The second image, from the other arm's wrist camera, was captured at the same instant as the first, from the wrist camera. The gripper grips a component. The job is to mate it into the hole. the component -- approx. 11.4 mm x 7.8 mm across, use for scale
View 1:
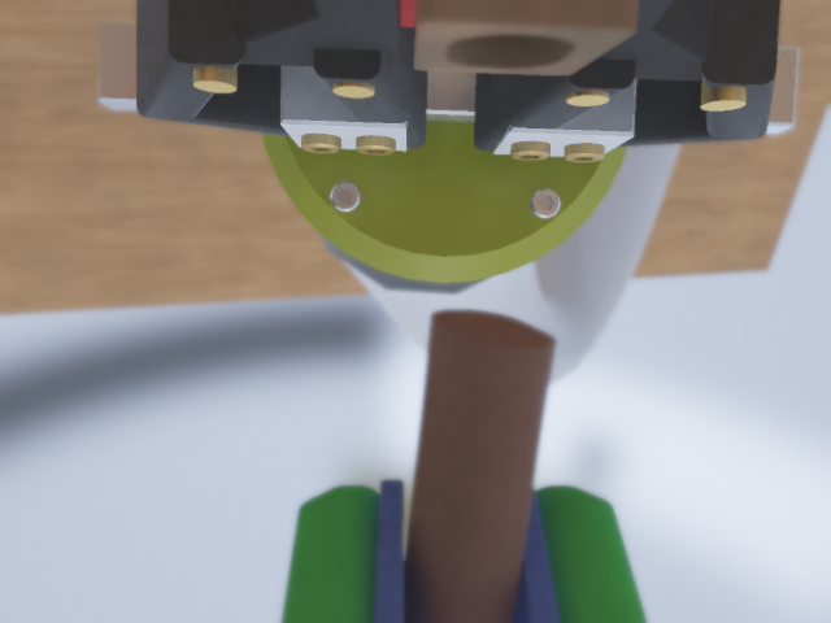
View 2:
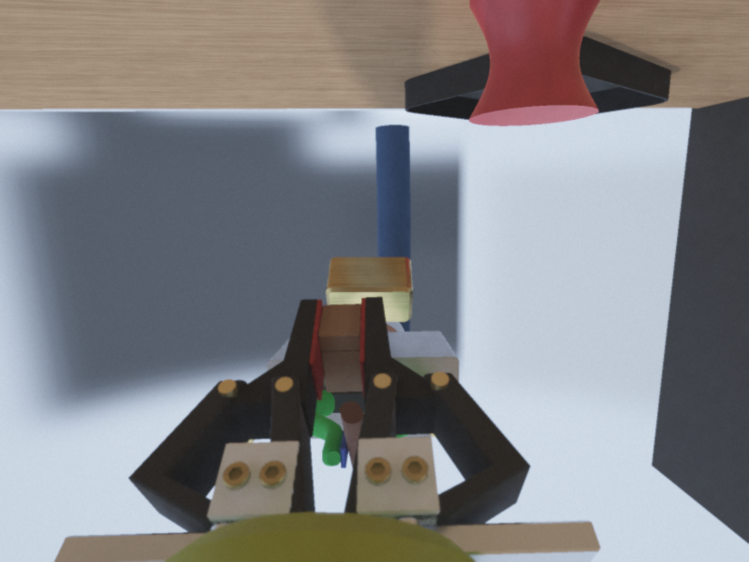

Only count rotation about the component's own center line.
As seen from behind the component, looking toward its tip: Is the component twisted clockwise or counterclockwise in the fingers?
clockwise

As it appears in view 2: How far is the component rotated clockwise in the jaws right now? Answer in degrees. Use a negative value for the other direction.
-22

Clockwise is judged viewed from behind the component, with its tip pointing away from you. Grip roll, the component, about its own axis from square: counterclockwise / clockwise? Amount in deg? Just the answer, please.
clockwise, 22 degrees

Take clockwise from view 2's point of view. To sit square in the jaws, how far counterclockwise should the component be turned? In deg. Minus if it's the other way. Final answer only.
-22
